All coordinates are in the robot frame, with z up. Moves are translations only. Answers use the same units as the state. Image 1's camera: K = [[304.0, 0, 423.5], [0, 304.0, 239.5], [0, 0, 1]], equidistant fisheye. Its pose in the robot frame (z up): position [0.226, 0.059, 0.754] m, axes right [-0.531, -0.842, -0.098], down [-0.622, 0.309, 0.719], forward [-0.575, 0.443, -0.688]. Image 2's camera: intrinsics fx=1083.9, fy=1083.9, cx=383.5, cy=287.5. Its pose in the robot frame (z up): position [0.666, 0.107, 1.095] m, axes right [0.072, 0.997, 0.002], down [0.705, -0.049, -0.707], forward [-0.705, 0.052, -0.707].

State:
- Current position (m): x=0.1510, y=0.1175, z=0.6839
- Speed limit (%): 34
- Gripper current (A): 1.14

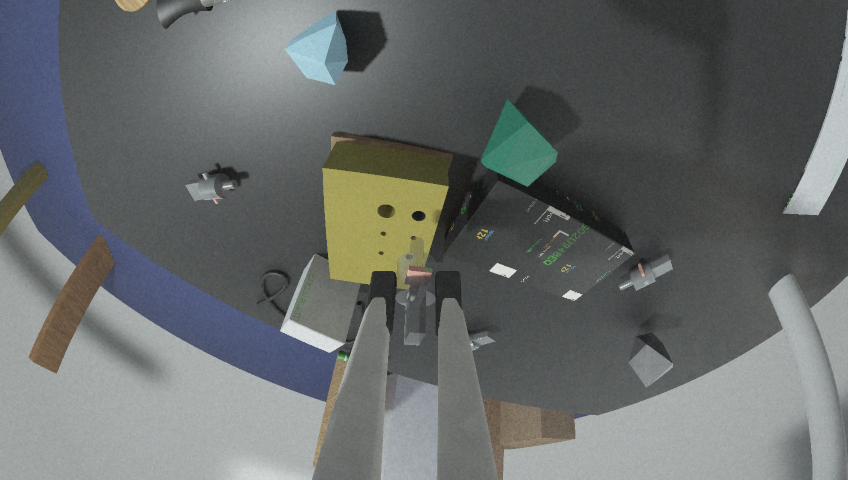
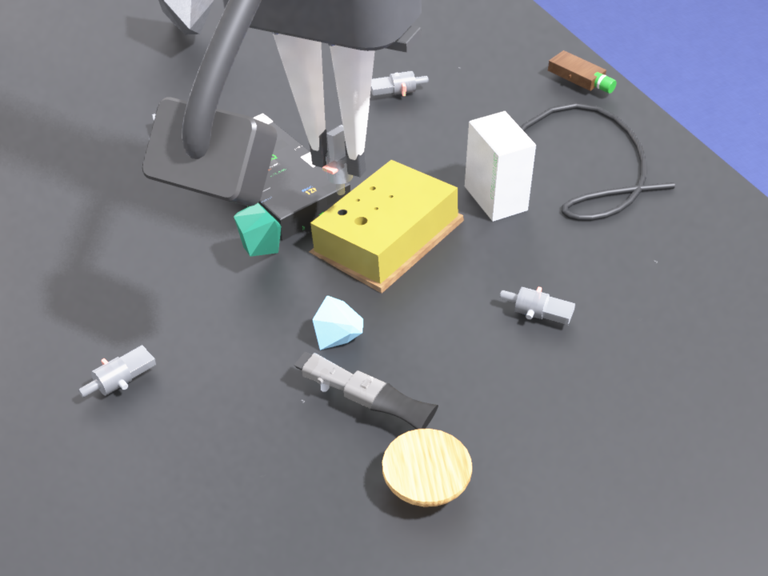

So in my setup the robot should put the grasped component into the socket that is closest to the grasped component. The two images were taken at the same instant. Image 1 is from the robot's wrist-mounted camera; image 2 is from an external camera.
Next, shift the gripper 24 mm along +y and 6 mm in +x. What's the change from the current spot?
x=0.0060, y=0.0240, z=0.0000
